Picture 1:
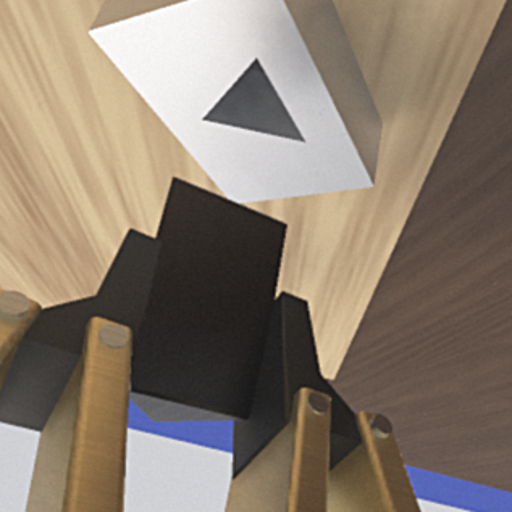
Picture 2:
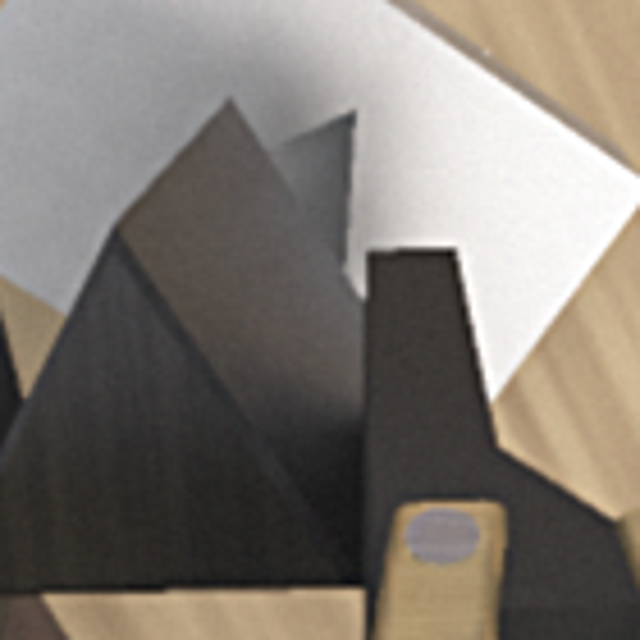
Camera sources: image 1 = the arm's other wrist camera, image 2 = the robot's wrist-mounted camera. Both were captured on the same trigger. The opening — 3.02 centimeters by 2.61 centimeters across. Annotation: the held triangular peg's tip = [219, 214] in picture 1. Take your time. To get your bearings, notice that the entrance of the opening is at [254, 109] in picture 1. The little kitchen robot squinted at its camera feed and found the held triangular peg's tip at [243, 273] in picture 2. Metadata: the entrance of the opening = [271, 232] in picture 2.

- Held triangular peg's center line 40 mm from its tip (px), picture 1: [184, 367]
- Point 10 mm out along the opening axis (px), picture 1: [246, 137]
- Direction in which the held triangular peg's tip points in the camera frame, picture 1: [0.11, -0.89, 0.44]
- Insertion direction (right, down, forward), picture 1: [0.16, -0.88, 0.45]
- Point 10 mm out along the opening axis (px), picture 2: [264, 253]
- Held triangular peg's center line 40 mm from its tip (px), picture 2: [162, 427]
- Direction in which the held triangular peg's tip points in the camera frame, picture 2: [-0.02, -0.31, 0.95]
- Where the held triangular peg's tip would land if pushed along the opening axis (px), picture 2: [270, 199]
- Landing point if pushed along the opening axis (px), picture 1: [248, 116]
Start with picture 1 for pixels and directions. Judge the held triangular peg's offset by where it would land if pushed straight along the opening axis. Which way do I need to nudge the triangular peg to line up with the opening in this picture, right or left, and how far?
Right, 1 mm
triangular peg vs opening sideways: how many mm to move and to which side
1 mm, right
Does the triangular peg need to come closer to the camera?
Yes.
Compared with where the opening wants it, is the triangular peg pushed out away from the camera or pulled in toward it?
Pushed out
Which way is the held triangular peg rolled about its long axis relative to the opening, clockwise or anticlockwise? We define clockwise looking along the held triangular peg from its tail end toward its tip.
Anticlockwise
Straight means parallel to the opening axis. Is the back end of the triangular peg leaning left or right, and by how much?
Right, 3°
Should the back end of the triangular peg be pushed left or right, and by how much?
Left, 3°
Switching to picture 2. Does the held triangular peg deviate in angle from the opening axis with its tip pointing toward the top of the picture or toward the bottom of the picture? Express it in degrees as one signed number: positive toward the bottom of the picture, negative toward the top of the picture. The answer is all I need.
-1
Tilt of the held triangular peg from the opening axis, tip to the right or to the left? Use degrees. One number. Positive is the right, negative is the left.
3
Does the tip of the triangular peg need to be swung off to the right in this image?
No.
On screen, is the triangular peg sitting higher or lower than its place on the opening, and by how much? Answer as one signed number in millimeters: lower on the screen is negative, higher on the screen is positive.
+4 mm
